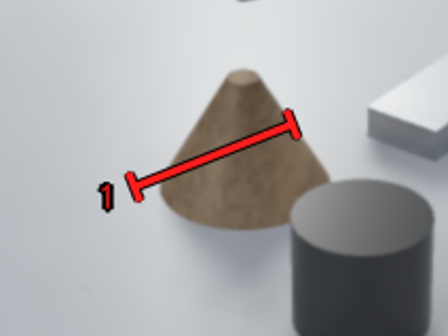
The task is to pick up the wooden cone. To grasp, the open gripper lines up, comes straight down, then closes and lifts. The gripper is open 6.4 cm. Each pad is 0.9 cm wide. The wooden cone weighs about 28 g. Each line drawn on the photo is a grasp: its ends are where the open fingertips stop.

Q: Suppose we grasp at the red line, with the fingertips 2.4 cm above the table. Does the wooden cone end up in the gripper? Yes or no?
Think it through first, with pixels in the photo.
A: Open fingertips: (134, 186) and (292, 124)
Way in: a finger hits the wooden cone at (284, 110).
Answer: No
